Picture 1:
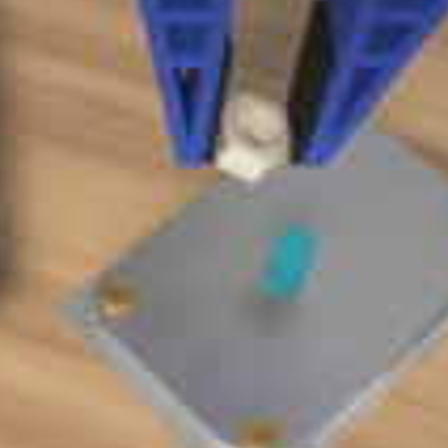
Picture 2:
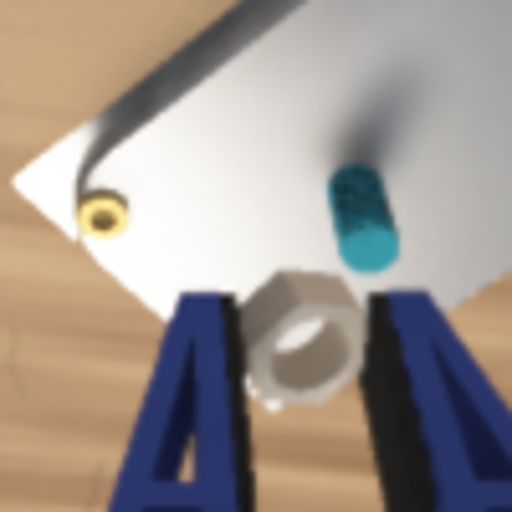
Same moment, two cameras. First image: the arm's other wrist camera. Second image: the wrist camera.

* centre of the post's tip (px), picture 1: (295, 244)
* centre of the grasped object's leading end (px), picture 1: (241, 148)
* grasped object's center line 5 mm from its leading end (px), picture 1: (256, 127)
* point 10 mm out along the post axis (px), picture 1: (308, 208)
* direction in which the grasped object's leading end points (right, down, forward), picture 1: [-0.27, 0.49, 0.83]
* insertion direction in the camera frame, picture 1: [0.00, 0.50, 0.86]
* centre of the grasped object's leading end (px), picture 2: (288, 317)
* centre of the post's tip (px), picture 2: (370, 251)
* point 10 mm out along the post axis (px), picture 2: (386, 317)
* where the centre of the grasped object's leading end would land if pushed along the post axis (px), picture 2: (271, 204)
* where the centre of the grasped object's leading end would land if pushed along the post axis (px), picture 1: (227, 213)

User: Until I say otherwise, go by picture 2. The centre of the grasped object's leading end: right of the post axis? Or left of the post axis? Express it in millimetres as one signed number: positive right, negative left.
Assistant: -8

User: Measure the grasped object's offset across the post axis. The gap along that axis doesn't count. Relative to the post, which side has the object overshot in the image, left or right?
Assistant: Left

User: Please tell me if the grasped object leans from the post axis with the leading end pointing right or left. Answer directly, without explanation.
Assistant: left

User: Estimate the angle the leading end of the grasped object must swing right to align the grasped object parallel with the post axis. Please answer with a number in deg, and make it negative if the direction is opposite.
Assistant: +15

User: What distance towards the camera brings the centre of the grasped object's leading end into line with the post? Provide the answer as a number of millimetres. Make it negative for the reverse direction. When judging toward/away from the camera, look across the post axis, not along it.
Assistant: -7

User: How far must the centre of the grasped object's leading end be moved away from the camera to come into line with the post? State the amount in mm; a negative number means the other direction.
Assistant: +7
